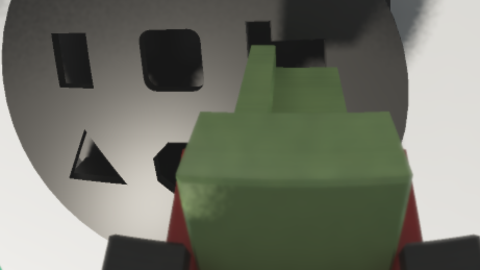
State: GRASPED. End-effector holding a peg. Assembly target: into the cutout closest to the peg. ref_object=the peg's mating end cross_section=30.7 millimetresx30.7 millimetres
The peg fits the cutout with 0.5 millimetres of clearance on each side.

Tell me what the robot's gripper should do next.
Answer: Swing the peg's tail end 8° closer to the camera, pivoting on its tip. Roll it 2° counterclockwise, as seen from its tail end. Move the peg 3.1 mm left and 3.7 mm closer to the camera. Then slide it straight in.
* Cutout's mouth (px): [287, 58]
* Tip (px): [294, 82]
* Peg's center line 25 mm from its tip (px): [294, 118]
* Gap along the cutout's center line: 19.6 mm
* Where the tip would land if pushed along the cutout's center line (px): [294, 67]
